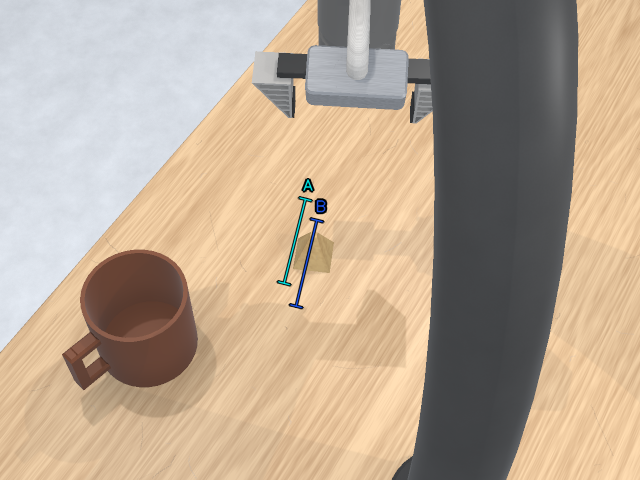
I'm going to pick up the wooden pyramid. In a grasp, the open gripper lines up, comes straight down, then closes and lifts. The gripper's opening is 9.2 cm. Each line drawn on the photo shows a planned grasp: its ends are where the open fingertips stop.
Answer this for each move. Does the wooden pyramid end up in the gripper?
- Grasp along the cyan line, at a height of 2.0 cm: No
